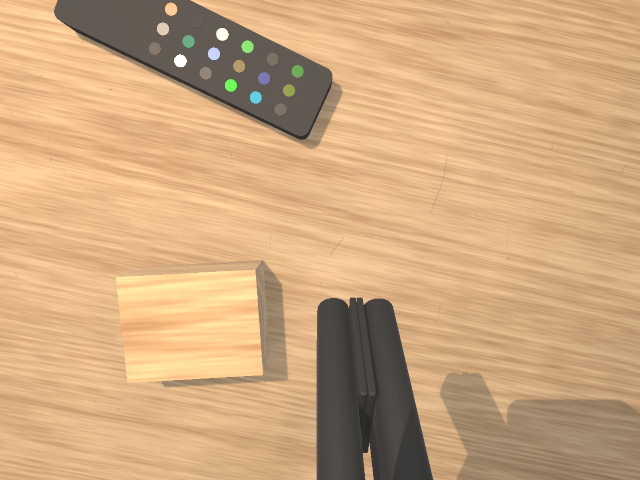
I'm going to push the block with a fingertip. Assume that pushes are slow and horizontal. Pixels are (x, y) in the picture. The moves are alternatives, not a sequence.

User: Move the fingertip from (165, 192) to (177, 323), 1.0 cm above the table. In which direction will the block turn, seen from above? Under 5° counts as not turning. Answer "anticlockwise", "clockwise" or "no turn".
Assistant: anticlockwise

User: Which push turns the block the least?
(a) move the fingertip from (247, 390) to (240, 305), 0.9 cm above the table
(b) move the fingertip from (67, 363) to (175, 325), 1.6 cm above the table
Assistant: (b)

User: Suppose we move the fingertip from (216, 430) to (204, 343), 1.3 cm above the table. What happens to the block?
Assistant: It slides along with almost no turn.
